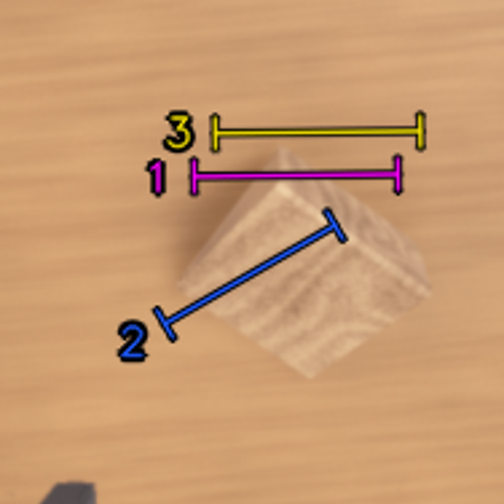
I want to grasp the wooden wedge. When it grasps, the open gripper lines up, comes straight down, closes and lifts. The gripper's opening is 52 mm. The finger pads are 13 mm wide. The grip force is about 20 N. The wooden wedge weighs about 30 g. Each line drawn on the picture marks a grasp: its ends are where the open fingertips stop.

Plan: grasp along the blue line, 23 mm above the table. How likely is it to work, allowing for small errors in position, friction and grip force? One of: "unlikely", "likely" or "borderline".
unlikely
